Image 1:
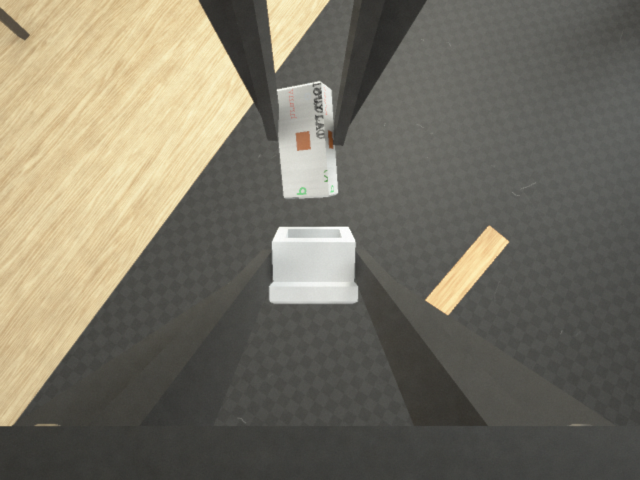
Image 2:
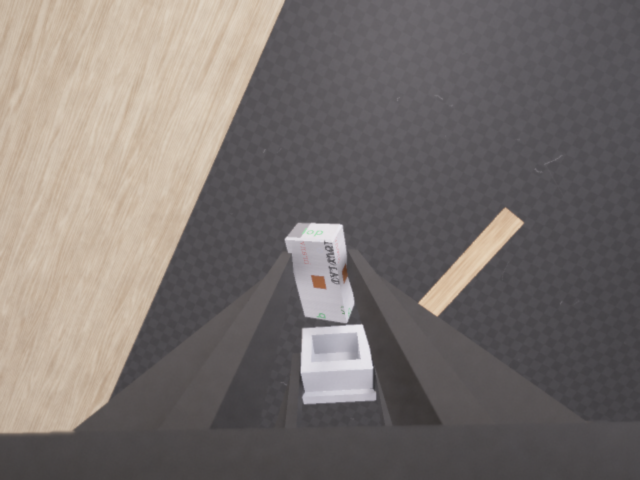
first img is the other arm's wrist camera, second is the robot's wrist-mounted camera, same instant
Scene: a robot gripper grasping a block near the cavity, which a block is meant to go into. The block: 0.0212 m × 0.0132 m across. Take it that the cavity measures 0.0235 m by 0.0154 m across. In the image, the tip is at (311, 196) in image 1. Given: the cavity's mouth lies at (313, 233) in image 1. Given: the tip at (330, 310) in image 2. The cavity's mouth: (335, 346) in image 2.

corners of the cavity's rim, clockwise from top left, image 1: (288, 229), (339, 229), (342, 238), (285, 238)
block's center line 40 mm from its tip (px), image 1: (304, 104)
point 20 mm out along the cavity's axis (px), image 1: (313, 186)
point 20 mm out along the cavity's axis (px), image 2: (332, 319)
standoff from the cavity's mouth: 14.4 mm
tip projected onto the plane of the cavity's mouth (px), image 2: (332, 329)
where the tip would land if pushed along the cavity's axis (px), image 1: (311, 227)
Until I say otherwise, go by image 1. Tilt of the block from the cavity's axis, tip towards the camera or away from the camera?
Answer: towards
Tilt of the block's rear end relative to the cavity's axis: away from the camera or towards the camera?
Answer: away
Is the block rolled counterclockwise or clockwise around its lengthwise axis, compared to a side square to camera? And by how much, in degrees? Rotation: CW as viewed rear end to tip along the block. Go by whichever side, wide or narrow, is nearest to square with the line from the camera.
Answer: clockwise, 21.6 degrees
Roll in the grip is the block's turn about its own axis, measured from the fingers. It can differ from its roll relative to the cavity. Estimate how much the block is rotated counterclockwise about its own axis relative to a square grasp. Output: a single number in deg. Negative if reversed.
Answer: -21.4
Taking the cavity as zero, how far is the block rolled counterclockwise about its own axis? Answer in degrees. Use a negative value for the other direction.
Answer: -20.8
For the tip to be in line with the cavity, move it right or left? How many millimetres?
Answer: right, 1.0 mm
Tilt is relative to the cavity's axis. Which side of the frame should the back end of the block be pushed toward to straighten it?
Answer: Right
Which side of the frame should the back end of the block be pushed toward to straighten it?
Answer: Right
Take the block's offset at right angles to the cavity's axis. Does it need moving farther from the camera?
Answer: No.
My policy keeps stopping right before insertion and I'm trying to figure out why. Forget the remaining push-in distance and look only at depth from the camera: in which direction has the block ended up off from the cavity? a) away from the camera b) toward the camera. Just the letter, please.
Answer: a
